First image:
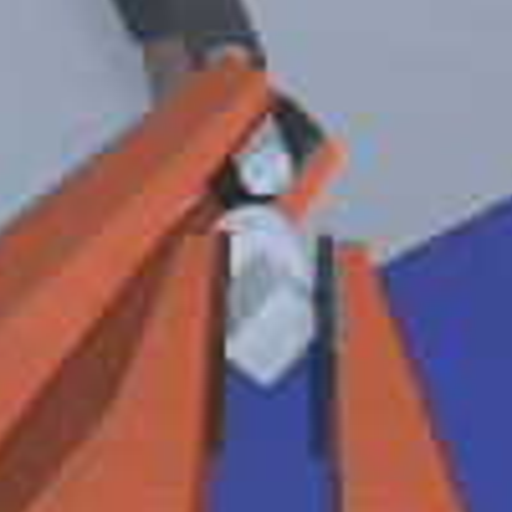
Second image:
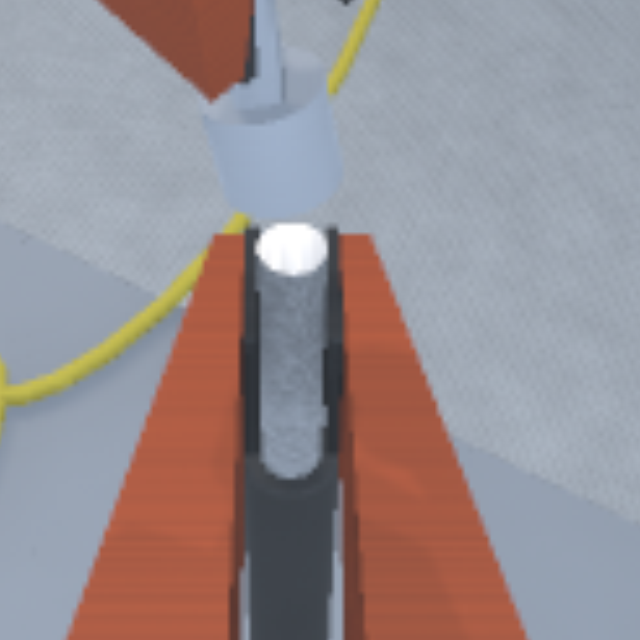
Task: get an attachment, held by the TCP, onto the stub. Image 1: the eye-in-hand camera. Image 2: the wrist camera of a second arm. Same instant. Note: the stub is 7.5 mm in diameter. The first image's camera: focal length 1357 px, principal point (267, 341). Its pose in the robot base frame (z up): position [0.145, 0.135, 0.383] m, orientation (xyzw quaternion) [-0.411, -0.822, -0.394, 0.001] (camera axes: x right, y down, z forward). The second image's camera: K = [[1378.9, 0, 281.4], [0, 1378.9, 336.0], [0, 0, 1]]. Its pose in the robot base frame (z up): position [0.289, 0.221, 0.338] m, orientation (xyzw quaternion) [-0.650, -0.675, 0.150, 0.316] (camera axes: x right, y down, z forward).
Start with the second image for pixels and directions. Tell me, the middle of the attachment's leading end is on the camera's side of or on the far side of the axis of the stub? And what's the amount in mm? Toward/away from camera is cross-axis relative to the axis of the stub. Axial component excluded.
5 mm to the camera's side
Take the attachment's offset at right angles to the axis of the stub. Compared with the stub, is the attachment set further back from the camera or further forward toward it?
Further forward
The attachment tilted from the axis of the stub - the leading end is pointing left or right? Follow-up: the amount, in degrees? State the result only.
11 deg right
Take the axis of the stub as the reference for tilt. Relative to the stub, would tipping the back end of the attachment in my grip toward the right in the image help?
Yes
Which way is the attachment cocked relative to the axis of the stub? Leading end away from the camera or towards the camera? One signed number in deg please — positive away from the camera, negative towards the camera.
-5
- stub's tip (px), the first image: (266, 172)
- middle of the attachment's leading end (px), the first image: (252, 246)
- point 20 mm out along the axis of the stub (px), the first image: (291, 239)
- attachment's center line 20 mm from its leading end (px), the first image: (265, 298)
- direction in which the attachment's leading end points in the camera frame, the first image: [-0.09, -0.38, 0.92]
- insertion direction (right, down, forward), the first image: [-0.16, -0.55, 0.82]
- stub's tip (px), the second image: (292, 248)
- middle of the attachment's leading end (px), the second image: (283, 179)
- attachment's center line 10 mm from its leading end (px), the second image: (262, 95)
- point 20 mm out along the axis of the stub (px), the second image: (294, 106)
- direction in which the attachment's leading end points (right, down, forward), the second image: [0.19, 0.68, 0.71]
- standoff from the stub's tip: 16 mm
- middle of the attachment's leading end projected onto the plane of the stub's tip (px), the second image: (283, 286)
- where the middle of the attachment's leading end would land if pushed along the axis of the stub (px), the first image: (235, 193)
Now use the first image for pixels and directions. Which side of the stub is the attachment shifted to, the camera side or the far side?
The far side, 2 mm.
